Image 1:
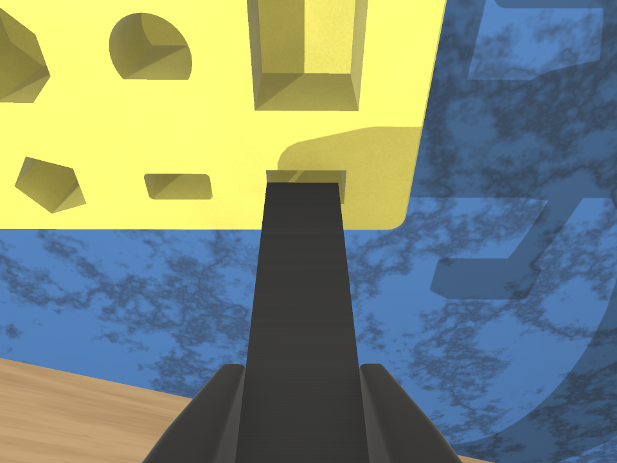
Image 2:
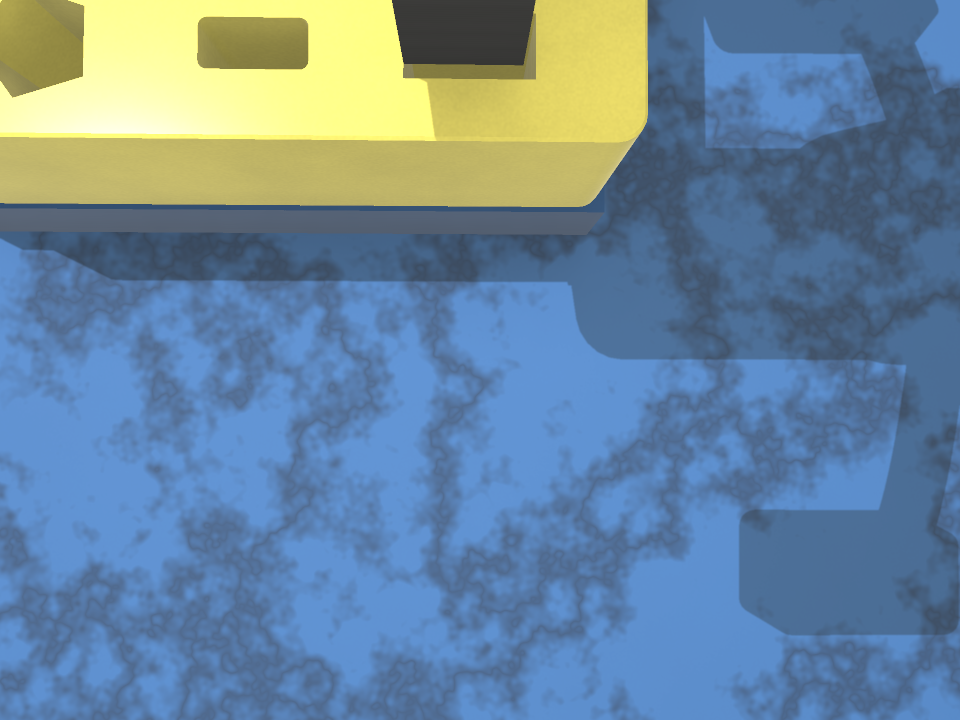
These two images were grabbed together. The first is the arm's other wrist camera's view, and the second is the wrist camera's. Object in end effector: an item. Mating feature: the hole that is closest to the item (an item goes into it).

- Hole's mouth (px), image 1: (306, 187)
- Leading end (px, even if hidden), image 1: (302, 194)
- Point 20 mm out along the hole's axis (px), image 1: (306, 226)
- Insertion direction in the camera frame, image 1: [-0.01, -0.64, 0.77]
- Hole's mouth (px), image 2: (469, 45)
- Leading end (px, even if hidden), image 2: (463, 40)
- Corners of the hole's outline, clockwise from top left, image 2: (403, 11), (535, 13), (536, 79), (403, 78)
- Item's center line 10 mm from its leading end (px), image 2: (463, 11)
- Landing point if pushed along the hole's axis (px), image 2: (463, 48)
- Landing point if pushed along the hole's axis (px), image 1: (302, 188)

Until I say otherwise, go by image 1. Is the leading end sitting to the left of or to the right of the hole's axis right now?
Left

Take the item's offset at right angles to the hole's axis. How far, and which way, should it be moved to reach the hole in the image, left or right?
1.2 mm right

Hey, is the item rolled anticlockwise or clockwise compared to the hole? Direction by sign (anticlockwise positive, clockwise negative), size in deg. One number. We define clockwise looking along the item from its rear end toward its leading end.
0

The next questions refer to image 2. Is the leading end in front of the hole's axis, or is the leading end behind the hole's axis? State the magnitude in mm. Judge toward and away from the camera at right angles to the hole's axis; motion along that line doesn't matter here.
In front, 0.6 mm
